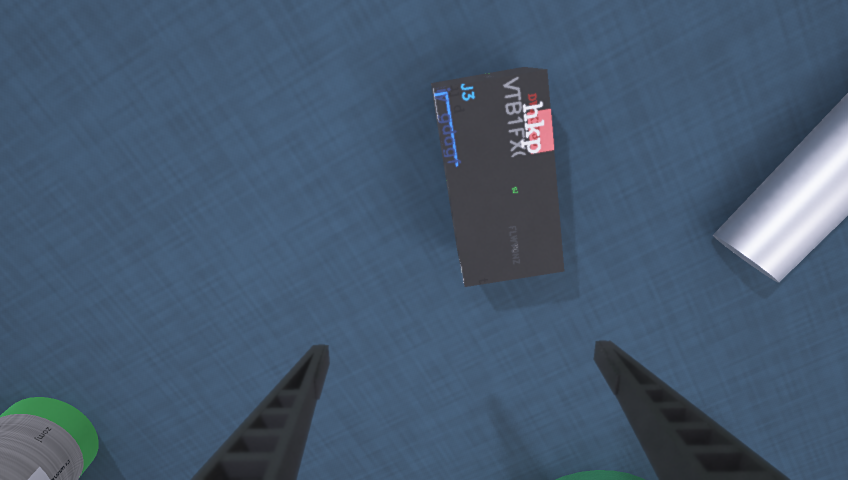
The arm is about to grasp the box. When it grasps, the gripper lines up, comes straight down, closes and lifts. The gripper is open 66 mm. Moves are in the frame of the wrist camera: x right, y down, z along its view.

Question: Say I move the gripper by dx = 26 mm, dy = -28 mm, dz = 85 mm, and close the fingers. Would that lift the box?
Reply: No.

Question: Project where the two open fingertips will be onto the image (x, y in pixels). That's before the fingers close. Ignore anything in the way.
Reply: [430, 241] and [591, 239]

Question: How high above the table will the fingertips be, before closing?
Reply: 52 mm
